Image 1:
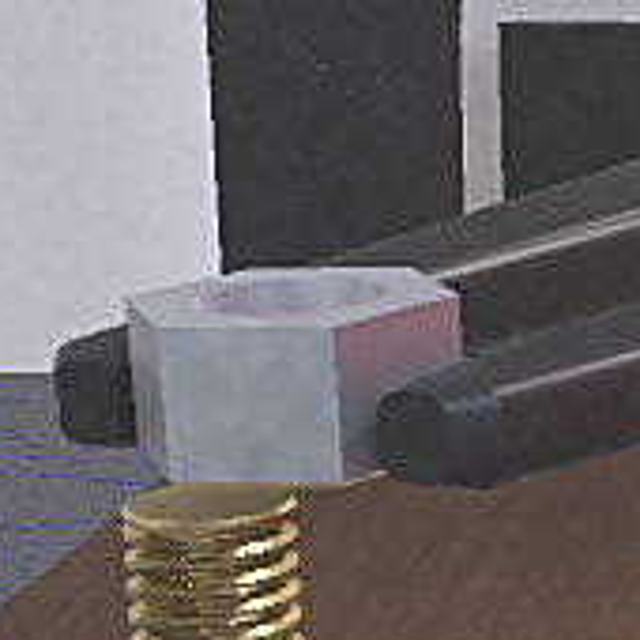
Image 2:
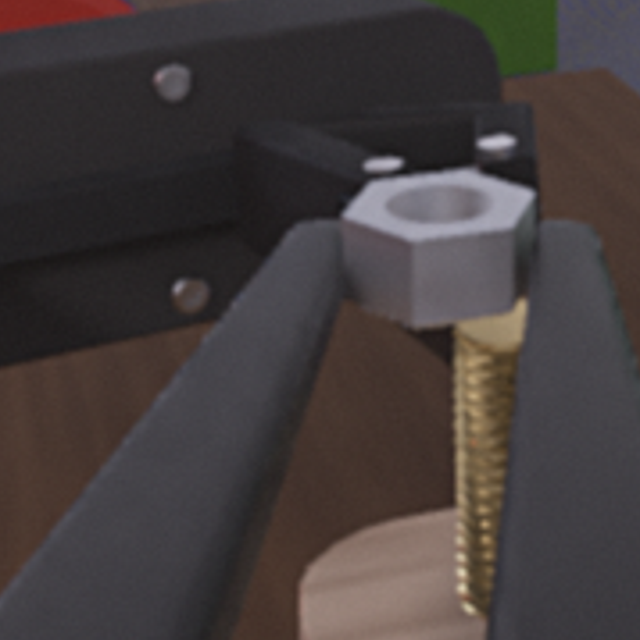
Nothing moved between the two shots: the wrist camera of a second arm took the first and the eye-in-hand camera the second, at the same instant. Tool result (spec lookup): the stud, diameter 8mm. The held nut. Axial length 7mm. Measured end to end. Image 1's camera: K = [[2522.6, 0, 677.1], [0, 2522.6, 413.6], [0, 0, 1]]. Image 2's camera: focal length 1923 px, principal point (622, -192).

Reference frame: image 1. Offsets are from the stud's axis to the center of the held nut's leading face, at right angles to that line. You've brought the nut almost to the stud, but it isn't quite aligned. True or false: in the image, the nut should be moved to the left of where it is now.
True
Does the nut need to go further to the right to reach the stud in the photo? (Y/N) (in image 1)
N
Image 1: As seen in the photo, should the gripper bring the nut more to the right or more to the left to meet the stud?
It should bring it more to the left.
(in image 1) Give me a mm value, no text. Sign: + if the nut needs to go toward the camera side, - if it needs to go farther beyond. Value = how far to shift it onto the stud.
-2.7
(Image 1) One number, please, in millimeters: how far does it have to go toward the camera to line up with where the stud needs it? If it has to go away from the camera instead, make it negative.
-2.7 mm
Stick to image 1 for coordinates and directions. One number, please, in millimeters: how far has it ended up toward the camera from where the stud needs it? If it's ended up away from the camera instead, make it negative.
+2.7 mm
